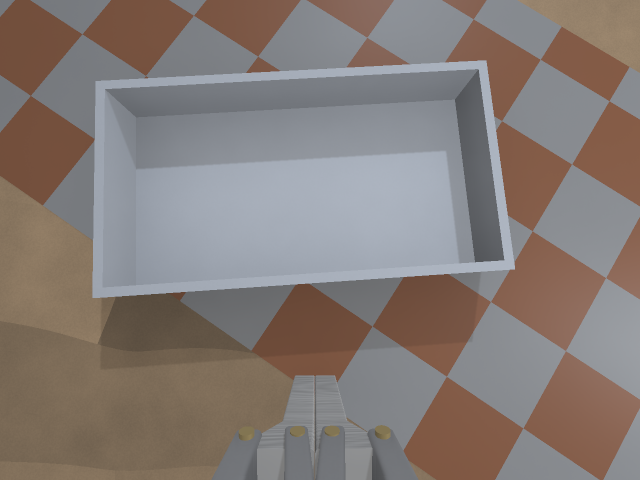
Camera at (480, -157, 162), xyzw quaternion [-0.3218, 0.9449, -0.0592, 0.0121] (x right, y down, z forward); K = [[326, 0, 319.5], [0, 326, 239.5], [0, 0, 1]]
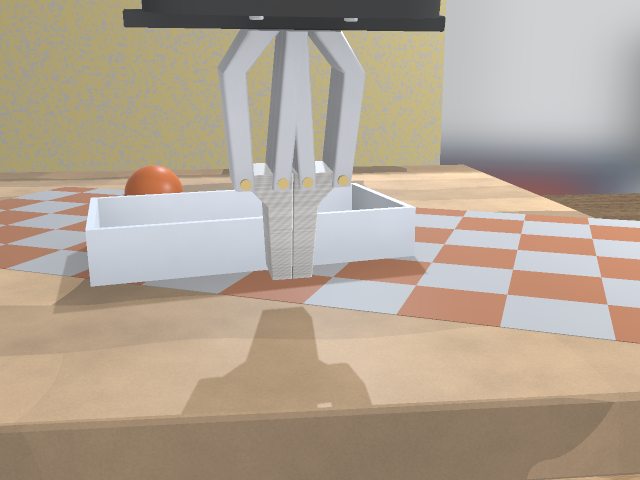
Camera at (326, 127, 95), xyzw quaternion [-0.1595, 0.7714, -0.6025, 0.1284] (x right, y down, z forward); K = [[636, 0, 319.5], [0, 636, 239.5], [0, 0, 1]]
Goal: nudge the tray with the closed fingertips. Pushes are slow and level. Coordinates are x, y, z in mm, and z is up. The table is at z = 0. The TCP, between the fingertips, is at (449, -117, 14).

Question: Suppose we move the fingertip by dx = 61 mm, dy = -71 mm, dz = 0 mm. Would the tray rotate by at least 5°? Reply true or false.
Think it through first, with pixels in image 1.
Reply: The push goes from (314, 395) to (303, 186).
In image 1, it goes mostly up.
The center of mass is at (301, 185).
The push's line passes through the center of mass.
Pushing up, through the center of mass, slides it with almost no turn.
Answer: false
